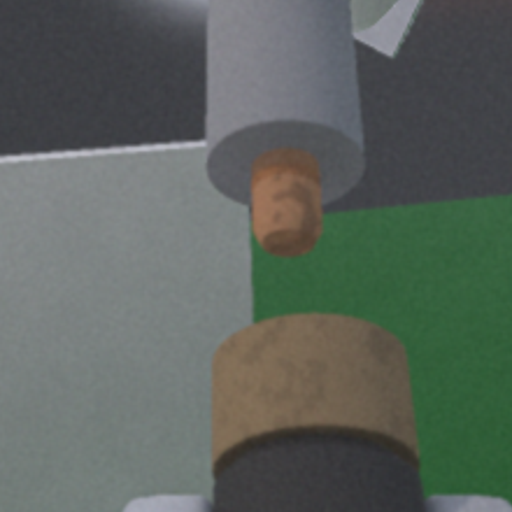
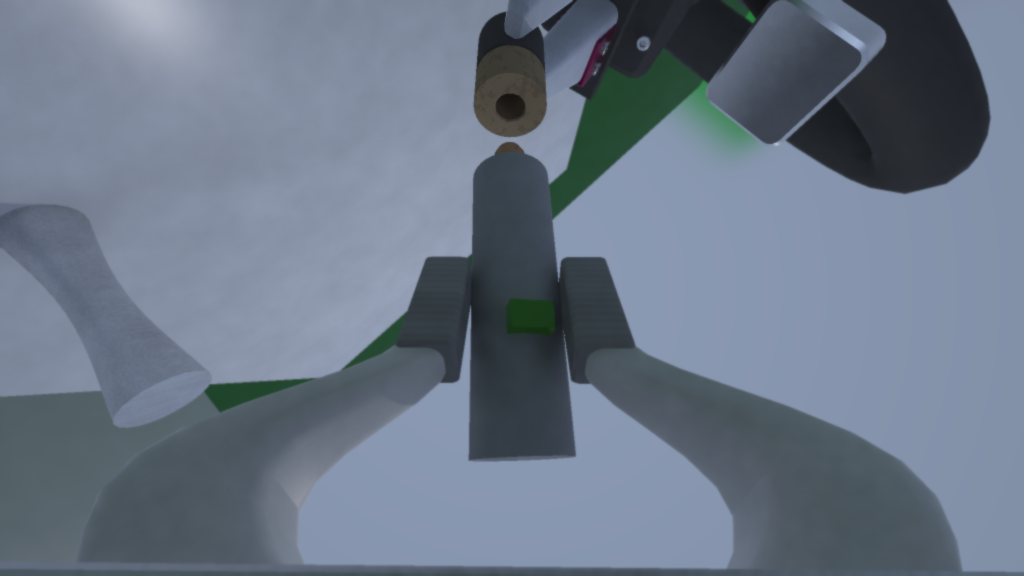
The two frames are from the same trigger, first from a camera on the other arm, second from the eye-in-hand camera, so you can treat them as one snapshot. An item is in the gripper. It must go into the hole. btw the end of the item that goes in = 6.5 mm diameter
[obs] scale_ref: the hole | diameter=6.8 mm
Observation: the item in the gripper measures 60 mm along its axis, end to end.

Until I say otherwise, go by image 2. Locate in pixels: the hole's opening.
(510, 107)
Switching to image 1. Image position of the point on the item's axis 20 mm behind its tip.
(281, 73)
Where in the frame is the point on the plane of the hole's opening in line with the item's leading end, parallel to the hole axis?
(294, 362)
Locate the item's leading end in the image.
(288, 243)
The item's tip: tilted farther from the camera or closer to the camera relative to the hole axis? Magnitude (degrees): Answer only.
2 deg farther
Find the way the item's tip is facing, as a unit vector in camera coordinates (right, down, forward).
[-0.01, 0.74, -0.67]
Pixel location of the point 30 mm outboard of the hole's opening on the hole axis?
(291, 94)
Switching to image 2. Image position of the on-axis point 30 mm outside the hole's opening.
(508, 215)
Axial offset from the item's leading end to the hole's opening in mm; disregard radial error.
12 mm
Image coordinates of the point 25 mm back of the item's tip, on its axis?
(513, 249)
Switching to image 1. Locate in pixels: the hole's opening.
(309, 364)
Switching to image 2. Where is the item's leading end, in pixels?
(509, 150)
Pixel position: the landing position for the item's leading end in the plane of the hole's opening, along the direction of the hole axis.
(509, 112)
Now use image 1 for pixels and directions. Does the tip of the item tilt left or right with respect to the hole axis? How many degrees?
1 deg left
